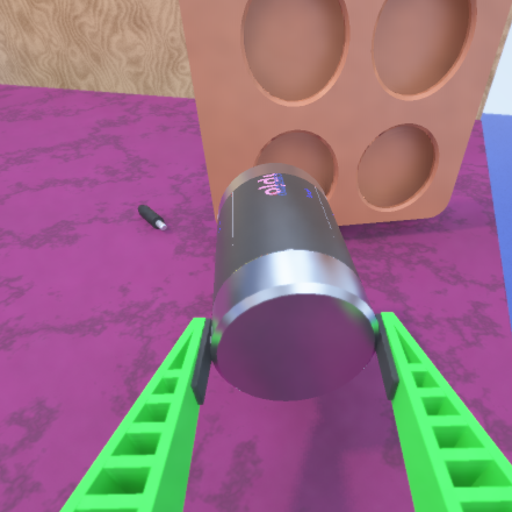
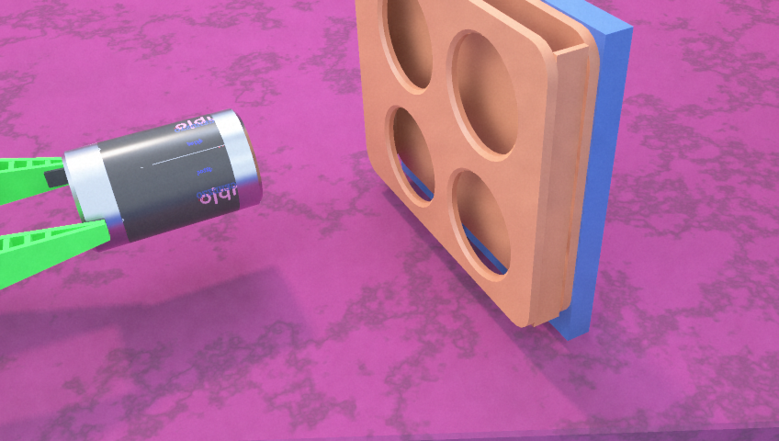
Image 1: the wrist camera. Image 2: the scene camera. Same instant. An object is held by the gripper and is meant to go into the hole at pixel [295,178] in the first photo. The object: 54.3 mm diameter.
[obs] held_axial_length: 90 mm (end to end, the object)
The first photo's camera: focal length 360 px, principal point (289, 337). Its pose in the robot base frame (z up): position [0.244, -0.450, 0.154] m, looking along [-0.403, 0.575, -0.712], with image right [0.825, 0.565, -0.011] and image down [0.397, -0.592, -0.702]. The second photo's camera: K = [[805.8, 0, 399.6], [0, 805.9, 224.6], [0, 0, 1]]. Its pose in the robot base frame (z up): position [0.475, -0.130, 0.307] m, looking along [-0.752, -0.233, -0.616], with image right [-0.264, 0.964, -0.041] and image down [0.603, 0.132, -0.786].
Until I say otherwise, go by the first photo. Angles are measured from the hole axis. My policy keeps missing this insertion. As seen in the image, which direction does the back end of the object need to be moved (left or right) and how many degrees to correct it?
Right, 2.2 degrees
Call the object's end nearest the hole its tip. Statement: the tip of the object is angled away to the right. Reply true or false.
true
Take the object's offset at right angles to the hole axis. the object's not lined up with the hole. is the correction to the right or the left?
to the right
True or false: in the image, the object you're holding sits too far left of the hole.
True
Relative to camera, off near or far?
Near
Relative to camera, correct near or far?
Far
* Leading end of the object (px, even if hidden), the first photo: (274, 218)
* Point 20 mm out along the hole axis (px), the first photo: (300, 190)
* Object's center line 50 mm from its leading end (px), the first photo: (284, 279)
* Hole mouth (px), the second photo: (408, 156)
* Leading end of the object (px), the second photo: (247, 155)
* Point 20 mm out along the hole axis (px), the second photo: (377, 166)
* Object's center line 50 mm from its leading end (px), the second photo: (155, 181)
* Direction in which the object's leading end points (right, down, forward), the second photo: [0.90, -0.30, 0.31]
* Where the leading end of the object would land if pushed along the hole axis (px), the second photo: (387, 113)
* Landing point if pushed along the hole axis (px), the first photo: (258, 156)
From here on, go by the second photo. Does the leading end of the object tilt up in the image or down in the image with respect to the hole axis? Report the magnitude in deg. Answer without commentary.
Down, 1.1°
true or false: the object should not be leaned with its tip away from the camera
false
